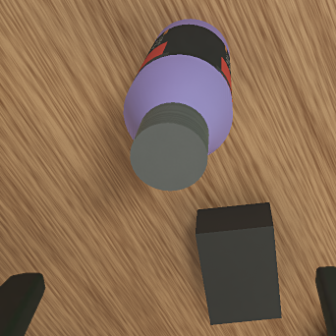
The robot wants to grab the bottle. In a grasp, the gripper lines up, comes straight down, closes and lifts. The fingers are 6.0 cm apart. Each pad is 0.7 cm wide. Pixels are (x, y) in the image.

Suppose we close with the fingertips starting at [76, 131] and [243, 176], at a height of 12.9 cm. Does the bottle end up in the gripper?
No
